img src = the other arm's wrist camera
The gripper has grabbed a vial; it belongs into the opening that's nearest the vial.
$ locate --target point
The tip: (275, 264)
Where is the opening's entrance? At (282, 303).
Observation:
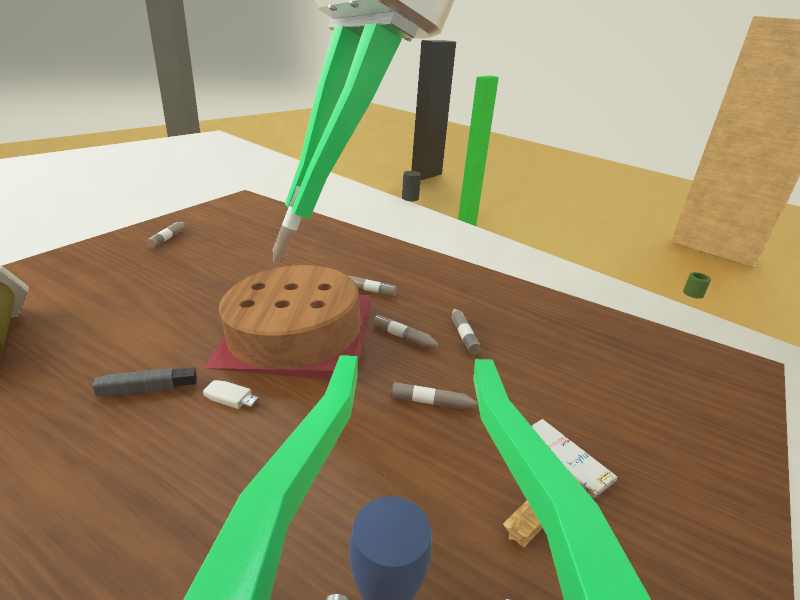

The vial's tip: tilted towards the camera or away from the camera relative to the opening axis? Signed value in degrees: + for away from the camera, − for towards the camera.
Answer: -8

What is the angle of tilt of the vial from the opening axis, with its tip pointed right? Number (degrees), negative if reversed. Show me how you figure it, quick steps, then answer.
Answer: Tip at (275, 264)
30 mm back along its center line: (292, 219)
If it were straight, that would be at (267, 218)
The difference has a component of 24.7 px right
At about 1.72 px/mm, that's 24.7 / 1.72 = 14.4 mm
Its back end leans asin(14.4 / 30) = 29° that way, so its tip points left
Answer: -29
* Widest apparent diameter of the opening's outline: 15 px
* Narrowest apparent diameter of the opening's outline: 7 px
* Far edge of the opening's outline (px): (282, 300)
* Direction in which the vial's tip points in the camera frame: [-0.40, 0.88, 0.24]
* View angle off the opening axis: 61 deg
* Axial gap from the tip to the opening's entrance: 27.7 mm
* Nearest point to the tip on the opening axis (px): (276, 264)
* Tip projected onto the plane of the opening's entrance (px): (281, 303)
